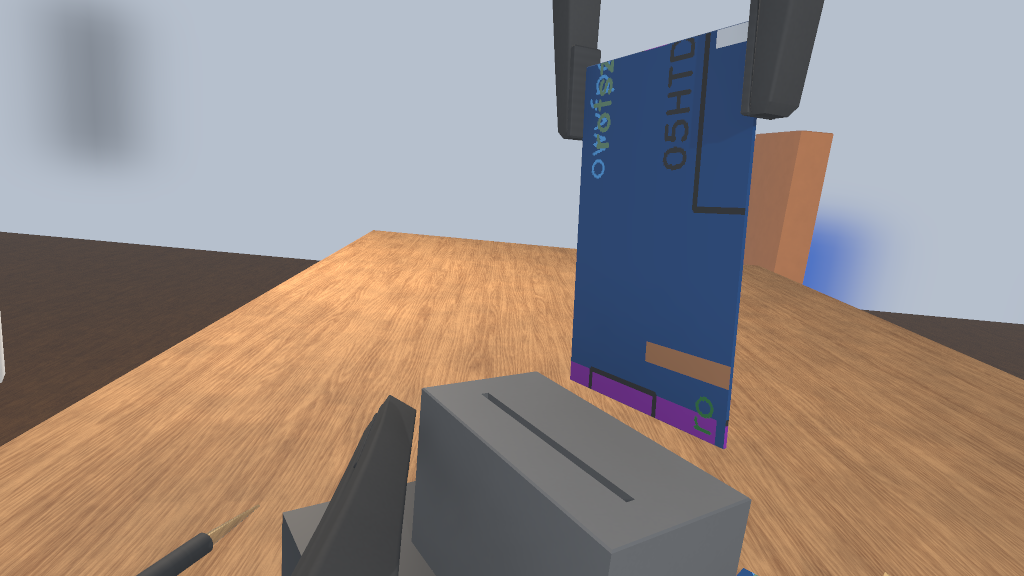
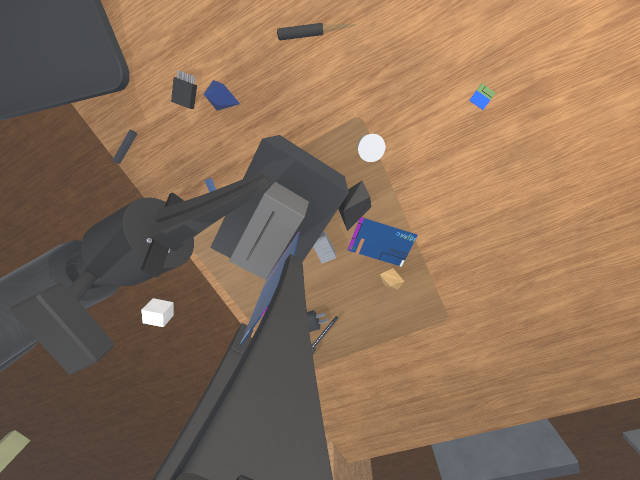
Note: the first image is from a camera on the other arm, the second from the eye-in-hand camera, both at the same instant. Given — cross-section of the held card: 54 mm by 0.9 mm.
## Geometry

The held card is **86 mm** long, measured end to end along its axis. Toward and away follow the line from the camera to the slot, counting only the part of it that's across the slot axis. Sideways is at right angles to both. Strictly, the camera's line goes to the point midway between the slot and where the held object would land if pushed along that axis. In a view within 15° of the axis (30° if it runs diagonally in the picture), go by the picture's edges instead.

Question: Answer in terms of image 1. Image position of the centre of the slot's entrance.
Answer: (545, 438)

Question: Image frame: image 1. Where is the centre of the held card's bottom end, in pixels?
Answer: (636, 409)

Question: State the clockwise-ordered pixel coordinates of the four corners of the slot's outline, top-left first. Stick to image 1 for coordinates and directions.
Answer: (481, 394), (488, 392), (634, 499), (626, 502)

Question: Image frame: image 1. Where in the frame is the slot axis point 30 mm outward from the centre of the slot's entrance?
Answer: (560, 312)

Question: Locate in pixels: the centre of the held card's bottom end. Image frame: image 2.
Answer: (282, 255)

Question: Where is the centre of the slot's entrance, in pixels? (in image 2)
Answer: (259, 237)

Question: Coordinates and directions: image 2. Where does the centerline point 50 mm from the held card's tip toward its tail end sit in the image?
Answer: (273, 282)

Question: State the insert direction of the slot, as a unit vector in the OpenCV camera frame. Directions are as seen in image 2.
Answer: [0.04, -0.41, 0.91]

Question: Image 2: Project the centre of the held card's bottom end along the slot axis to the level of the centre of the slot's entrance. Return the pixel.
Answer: (283, 253)

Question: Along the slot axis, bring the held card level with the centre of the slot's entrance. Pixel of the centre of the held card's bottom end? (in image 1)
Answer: (633, 425)

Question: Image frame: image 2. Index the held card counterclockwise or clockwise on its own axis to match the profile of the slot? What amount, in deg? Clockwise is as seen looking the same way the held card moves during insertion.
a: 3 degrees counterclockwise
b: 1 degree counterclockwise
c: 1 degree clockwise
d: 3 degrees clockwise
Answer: a

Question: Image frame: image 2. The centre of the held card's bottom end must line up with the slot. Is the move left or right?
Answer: left

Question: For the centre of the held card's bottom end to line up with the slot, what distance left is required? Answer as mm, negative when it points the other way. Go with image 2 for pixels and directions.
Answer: 25.1

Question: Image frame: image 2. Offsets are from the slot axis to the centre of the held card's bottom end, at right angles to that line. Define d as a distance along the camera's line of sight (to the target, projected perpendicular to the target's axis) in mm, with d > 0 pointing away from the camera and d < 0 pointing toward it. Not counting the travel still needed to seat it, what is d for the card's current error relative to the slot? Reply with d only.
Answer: 4.5

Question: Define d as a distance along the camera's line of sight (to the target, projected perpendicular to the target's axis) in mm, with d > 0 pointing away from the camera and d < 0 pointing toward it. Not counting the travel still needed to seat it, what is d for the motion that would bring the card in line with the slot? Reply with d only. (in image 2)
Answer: -4.5

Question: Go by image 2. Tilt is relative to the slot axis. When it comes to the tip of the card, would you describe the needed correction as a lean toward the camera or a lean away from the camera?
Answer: Toward

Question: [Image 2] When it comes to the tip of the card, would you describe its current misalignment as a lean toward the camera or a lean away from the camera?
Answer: Away
